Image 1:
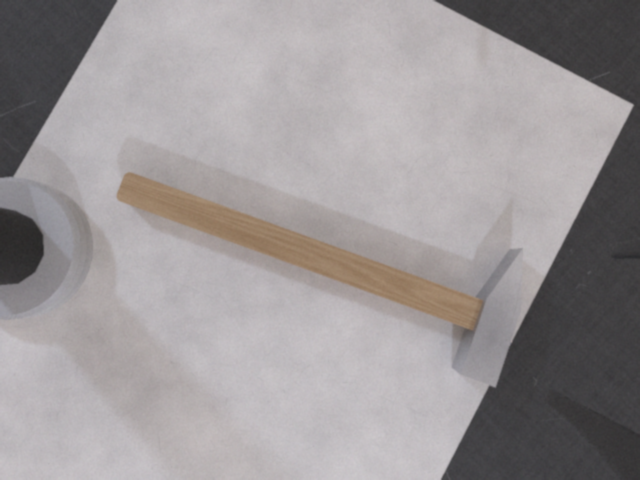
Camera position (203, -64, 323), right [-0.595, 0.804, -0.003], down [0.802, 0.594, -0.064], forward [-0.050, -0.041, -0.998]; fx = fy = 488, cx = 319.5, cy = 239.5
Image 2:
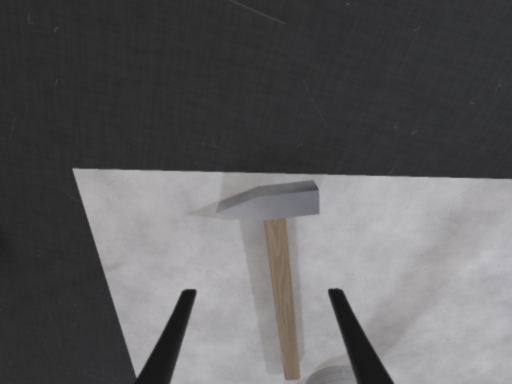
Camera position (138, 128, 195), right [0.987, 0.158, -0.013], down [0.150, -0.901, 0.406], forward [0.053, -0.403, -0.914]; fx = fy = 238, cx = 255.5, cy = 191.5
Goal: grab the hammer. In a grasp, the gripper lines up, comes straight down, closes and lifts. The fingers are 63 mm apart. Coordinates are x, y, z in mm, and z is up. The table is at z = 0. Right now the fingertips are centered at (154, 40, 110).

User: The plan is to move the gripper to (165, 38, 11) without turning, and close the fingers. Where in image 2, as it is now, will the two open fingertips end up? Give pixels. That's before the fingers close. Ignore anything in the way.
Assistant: (236, 204) and (309, 203)

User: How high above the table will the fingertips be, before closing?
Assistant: 11 mm

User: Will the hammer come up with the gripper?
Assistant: No

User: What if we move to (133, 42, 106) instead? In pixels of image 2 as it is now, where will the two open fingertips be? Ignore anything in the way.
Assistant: (157, 276) and (285, 275)

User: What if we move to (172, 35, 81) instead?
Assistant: (237, 264) and (342, 263)

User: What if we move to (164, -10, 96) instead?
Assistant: (213, 334) and (315, 334)

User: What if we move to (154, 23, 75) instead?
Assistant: (208, 268) and (306, 267)
